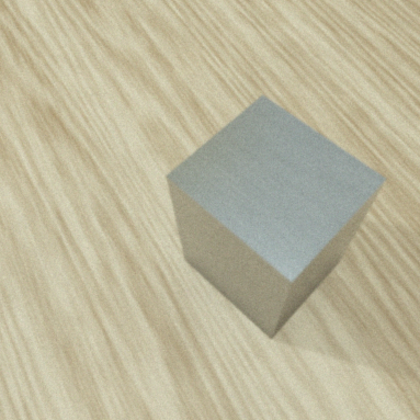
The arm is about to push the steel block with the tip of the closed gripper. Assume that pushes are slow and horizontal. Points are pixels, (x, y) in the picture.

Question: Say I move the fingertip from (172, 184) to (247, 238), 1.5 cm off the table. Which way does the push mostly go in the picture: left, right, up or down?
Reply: right

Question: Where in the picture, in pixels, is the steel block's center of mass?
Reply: (267, 227)

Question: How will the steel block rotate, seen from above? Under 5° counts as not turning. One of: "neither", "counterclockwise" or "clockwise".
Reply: neither
